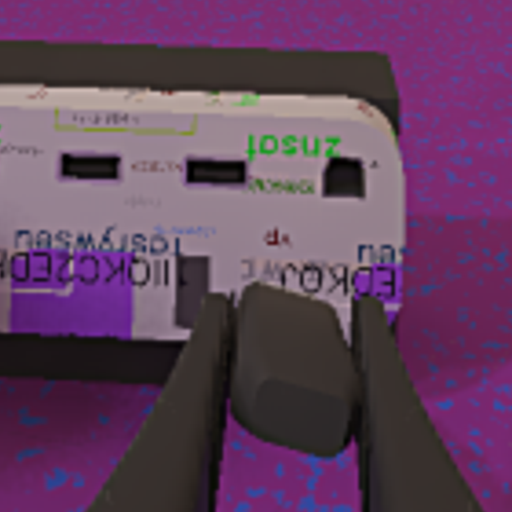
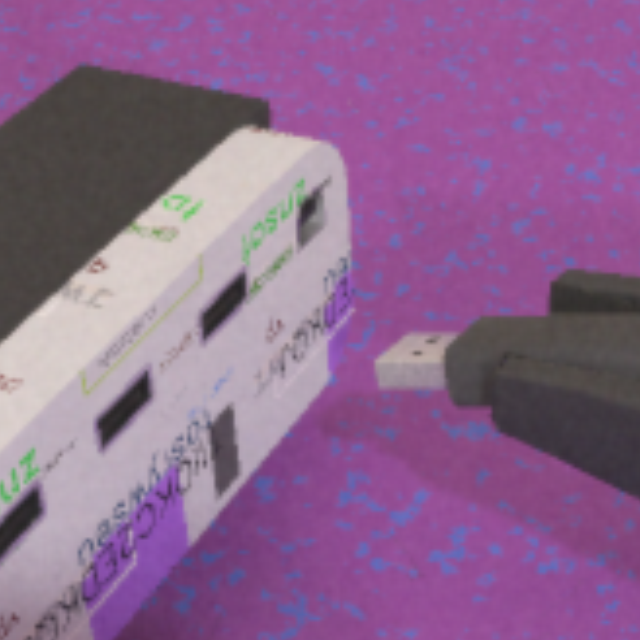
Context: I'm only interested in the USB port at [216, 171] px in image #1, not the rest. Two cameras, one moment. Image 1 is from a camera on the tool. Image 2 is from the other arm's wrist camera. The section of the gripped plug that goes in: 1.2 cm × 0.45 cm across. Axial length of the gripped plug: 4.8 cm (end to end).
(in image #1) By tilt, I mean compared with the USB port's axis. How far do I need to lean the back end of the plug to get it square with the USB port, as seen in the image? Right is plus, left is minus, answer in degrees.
-3°
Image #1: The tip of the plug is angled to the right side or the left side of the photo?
It is angled to the left side.
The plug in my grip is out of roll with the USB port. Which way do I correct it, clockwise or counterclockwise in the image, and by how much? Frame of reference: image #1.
Counterclockwise, by 14°.
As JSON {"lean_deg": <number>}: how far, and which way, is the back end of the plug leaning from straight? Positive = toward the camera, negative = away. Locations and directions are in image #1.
{"lean_deg": 15}
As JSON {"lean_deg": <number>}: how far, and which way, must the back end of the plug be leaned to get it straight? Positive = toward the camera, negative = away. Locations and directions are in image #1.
{"lean_deg": -15}
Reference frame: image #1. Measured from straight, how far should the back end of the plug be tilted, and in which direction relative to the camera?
15°, away from the camera
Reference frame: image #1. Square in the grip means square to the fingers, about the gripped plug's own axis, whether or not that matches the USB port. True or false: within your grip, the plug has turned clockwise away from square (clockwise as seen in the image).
True
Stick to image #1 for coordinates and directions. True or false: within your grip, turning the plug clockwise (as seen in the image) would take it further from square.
True
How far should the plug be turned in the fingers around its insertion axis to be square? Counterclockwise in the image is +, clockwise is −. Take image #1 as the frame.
14°
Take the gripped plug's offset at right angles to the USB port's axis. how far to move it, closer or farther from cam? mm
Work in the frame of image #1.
closer, 12 mm
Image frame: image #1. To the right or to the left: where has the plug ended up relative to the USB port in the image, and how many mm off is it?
To the right, 17 mm
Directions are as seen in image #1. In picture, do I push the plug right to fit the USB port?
No
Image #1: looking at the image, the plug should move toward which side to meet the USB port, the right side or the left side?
the left side
